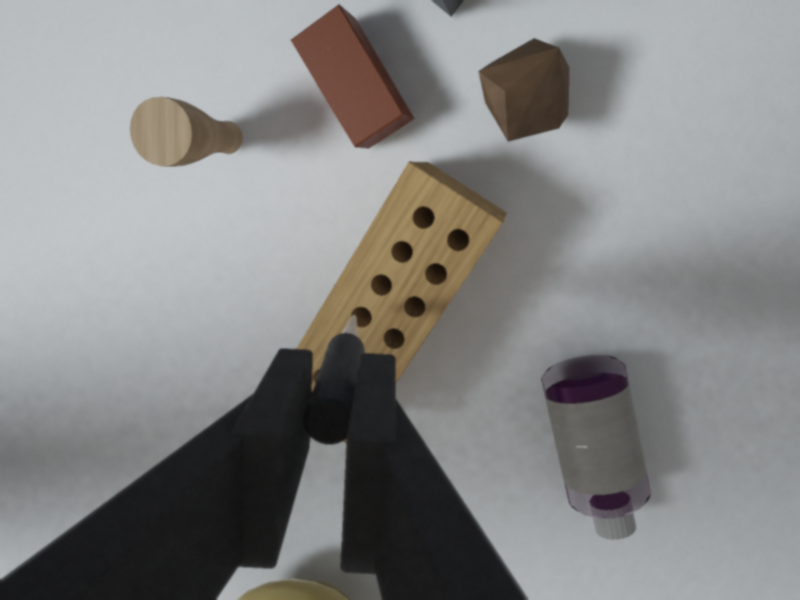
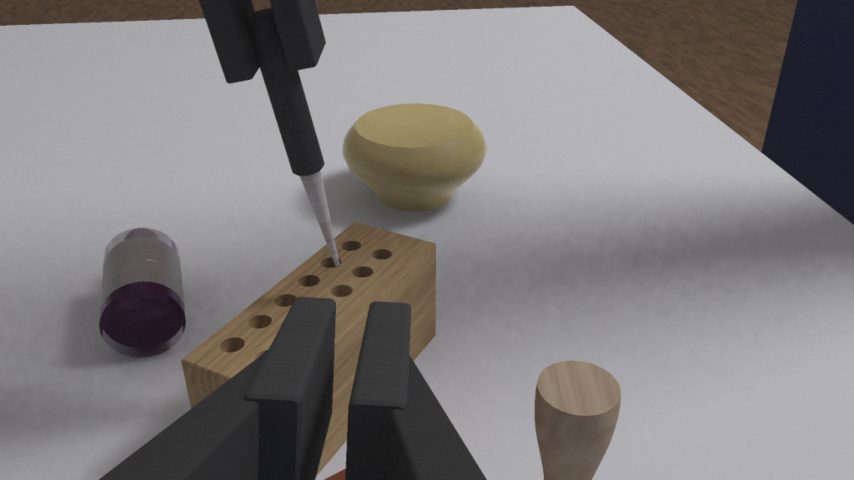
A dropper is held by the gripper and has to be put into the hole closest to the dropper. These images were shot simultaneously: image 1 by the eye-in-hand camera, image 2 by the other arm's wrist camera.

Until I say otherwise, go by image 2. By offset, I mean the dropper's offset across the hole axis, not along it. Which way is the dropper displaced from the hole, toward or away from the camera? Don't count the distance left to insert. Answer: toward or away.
toward
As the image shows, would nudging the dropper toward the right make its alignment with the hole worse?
No
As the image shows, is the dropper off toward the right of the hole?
No
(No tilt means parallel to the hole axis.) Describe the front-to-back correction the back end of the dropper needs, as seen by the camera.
Leaning toward the camera
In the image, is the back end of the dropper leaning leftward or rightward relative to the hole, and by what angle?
Leftward, 11°
